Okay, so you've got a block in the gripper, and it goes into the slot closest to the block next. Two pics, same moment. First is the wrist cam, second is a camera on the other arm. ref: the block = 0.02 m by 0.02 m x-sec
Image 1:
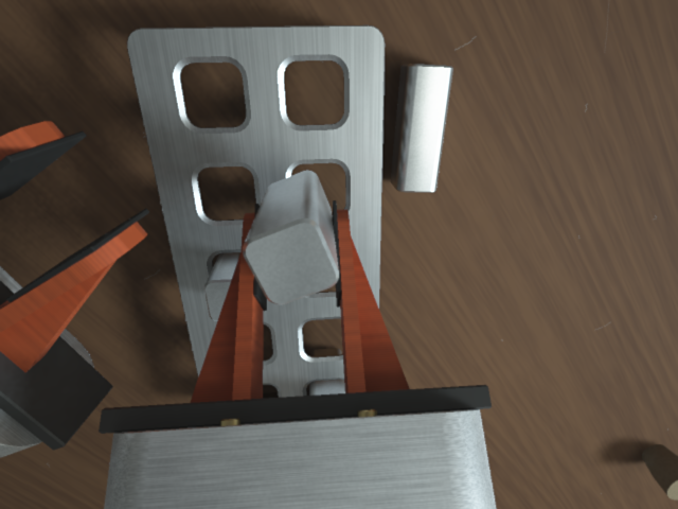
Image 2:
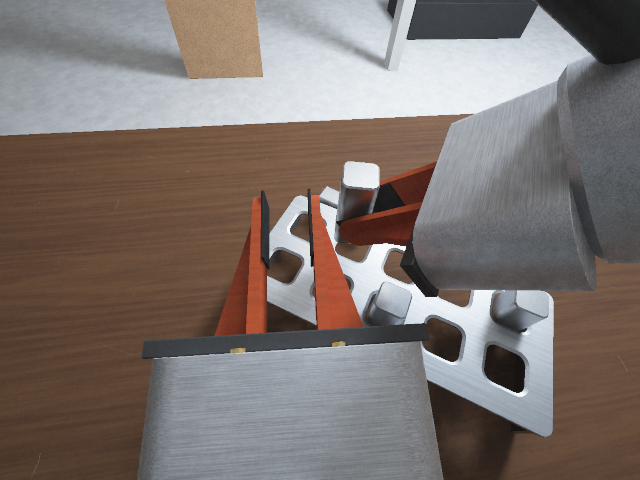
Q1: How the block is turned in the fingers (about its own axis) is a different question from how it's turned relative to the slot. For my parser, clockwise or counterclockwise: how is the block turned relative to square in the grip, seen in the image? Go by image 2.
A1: counterclockwise

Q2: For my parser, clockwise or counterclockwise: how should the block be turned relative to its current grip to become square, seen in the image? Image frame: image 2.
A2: clockwise

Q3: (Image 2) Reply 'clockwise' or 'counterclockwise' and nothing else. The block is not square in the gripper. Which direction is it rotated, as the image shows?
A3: counterclockwise

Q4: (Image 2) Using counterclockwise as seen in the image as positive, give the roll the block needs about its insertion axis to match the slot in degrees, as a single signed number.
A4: -20

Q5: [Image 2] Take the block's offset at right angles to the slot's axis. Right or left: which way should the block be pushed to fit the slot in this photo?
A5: It should be pushed to the right.

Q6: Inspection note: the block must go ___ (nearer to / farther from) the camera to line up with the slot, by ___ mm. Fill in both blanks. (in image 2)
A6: Farther from, 7 mm

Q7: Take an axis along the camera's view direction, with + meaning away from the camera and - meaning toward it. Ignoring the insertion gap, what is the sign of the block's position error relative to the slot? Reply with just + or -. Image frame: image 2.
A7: -

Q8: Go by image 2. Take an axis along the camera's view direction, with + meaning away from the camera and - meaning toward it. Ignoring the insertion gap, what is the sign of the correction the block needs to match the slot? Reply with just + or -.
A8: +
